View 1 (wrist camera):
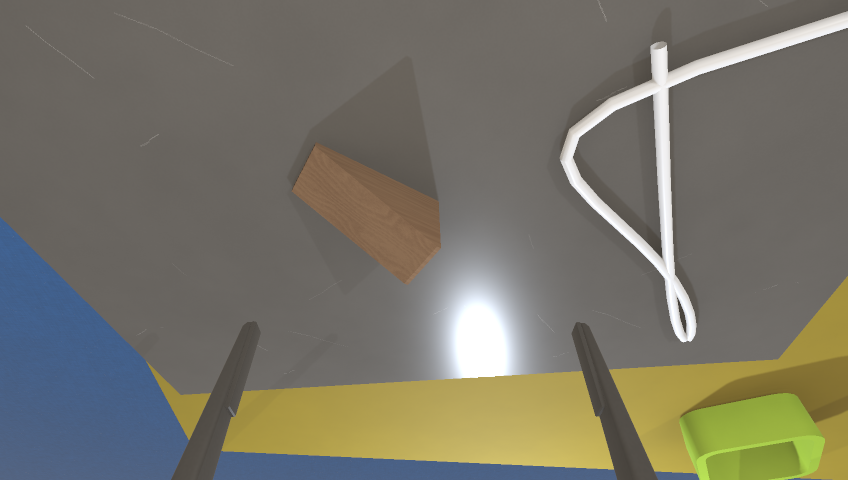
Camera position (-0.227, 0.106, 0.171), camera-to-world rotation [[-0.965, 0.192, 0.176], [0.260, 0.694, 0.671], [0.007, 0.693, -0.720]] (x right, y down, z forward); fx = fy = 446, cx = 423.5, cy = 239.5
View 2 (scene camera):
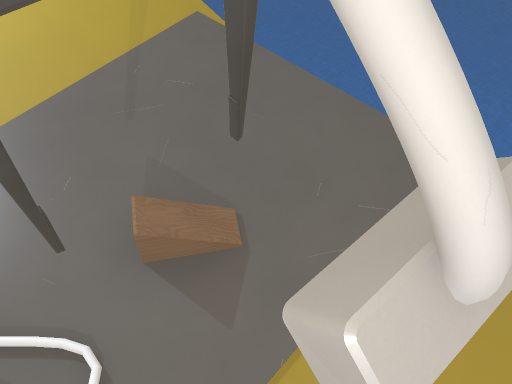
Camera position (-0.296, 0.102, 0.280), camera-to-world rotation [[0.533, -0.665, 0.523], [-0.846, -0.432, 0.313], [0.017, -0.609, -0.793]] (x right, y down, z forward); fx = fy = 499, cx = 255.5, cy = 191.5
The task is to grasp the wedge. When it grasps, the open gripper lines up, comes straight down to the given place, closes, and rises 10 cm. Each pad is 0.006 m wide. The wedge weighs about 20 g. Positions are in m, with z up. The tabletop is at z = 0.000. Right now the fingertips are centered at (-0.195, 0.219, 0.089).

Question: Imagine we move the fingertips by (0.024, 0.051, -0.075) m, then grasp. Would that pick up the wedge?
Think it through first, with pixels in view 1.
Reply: Open fingertips: (304, 269) and (494, 270)
Their height above the table: 0.014 m
Way in: clear.
Between the pads: nothing. They close 0.007 m to the side of it.
Answer: No

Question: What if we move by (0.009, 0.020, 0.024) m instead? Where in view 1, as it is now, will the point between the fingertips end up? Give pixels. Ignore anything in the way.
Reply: (405, 432)

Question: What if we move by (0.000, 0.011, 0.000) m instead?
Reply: (426, 346)
